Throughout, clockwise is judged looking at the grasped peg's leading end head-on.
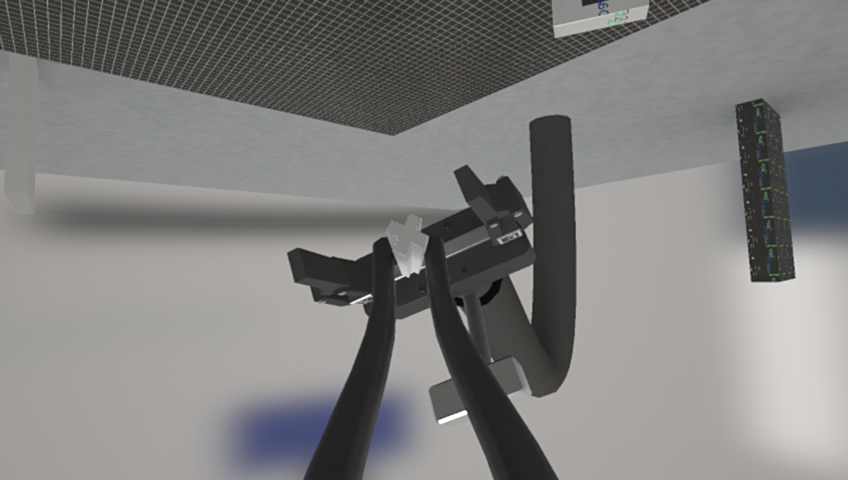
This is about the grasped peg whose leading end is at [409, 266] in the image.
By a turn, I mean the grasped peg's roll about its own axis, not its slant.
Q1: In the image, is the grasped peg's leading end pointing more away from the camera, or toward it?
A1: Away
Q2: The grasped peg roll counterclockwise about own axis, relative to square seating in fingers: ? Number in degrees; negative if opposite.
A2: 28.6
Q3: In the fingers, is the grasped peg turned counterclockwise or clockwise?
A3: Counterclockwise
